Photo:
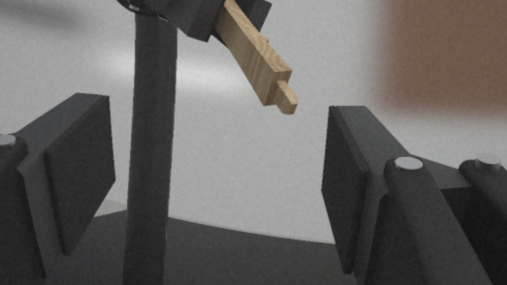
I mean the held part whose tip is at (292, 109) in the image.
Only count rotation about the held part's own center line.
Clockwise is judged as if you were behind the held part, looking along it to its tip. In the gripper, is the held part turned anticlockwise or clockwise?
clockwise

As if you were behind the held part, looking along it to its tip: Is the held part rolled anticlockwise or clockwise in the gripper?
clockwise

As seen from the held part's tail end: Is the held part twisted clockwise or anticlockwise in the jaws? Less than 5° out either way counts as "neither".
clockwise

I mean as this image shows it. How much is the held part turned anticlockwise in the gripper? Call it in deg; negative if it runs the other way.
18.3
